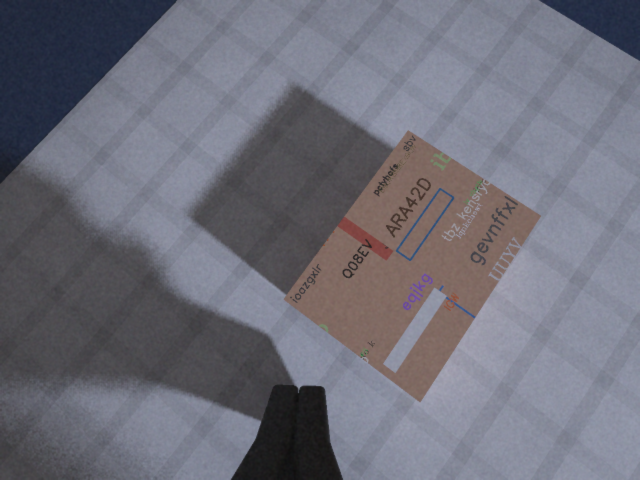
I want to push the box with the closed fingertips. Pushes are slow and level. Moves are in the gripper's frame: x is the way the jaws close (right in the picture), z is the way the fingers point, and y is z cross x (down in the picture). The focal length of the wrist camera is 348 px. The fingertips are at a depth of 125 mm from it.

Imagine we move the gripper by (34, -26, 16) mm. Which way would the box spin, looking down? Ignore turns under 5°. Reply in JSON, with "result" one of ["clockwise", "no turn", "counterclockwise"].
{"result": "counterclockwise"}

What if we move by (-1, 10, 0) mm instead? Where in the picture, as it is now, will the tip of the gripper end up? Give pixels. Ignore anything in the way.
(297, 430)

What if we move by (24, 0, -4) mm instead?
(367, 421)
